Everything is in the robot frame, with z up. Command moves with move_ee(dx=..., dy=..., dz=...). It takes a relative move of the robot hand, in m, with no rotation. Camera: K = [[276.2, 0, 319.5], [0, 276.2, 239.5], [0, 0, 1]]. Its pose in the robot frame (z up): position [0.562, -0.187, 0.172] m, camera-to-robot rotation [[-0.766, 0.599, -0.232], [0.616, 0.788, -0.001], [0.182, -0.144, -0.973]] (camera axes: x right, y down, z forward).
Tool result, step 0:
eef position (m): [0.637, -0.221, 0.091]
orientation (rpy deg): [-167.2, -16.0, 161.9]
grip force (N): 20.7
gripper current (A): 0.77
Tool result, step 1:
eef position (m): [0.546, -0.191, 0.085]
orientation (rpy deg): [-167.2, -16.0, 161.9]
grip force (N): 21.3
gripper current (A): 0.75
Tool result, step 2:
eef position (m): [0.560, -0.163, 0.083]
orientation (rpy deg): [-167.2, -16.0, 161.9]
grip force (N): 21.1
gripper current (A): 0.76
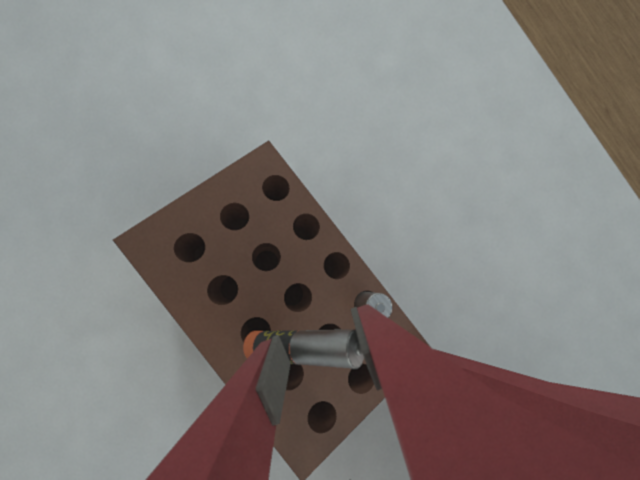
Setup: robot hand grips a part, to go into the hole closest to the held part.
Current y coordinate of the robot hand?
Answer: -0.163
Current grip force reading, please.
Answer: 21.1 N
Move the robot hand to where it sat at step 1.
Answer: move_ee(dx=-0.014, dy=-0.028, dz=0.002)
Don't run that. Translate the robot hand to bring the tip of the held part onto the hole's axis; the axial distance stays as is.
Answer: move_ee(dx=-0.003, dy=-0.003, dz=0.000)
